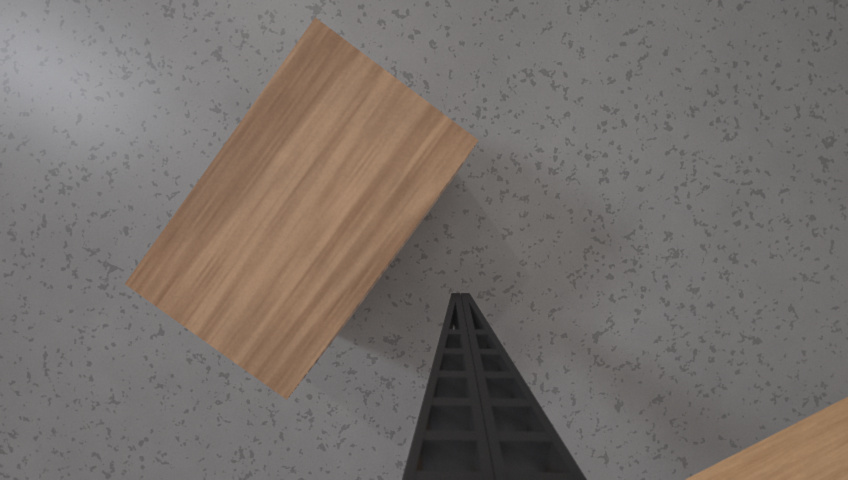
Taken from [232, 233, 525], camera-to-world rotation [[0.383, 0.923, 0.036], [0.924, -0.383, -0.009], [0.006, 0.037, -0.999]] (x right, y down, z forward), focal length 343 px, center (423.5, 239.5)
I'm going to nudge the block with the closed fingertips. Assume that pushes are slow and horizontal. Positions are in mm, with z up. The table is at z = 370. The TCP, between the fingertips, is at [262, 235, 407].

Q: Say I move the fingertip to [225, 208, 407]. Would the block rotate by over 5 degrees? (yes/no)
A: no

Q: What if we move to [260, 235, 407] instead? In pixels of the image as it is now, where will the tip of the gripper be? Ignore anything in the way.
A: [457, 299]
